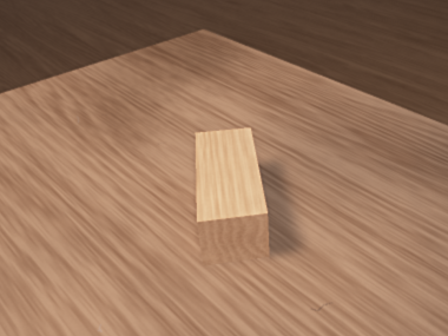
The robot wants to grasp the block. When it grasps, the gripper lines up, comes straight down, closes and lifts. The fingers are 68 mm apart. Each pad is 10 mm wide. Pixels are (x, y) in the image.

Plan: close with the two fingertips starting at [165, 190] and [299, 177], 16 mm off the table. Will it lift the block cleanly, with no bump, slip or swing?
Yes.
